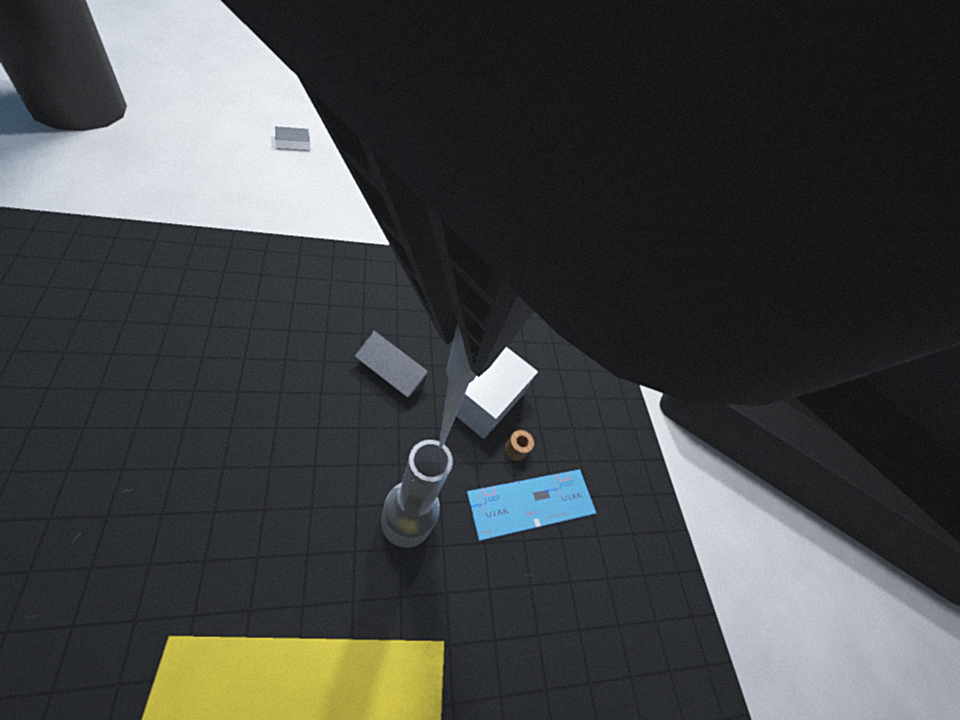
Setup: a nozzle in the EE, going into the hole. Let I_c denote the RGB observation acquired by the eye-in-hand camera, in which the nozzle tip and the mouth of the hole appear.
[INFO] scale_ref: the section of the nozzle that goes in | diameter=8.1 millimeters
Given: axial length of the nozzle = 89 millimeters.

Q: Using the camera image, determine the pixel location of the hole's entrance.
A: (431, 460)

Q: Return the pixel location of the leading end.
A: (440, 446)

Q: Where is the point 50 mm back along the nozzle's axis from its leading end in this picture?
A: (459, 378)

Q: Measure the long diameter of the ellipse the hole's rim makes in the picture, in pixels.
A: 35 px

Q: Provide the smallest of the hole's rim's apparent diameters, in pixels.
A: 33 px

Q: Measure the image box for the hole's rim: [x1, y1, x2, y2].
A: [413, 443, 448, 477]

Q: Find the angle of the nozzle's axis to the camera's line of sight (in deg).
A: 29 degrees

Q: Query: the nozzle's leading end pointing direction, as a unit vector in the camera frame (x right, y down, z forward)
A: [-0.20, 0.62, 0.76]

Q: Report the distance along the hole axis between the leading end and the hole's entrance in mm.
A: 4.8 mm

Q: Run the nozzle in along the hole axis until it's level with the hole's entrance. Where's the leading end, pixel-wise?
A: (438, 451)

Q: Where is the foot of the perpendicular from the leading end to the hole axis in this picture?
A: (432, 455)

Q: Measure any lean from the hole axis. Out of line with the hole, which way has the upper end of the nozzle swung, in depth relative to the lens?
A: Away from the lens

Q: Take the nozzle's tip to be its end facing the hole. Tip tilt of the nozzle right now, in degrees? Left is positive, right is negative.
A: -3°

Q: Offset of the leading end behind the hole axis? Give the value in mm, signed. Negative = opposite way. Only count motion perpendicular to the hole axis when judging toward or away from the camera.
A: 5.1

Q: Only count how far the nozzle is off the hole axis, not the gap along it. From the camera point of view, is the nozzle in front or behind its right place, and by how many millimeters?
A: Behind, 5.1 mm
